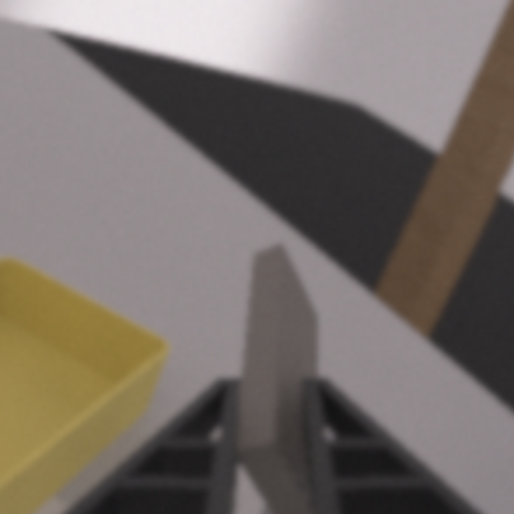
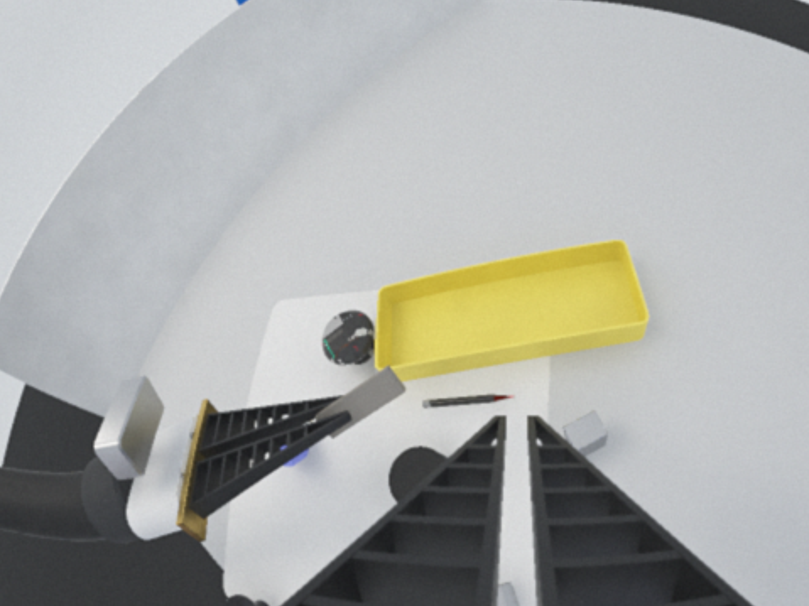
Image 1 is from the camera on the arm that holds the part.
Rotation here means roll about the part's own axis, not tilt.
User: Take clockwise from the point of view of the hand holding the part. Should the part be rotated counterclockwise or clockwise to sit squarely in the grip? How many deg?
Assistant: clockwise, 24°
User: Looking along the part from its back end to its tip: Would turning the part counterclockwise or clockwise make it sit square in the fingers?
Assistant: clockwise
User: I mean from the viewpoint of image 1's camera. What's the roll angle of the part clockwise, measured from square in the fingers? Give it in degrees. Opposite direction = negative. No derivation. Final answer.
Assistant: -24
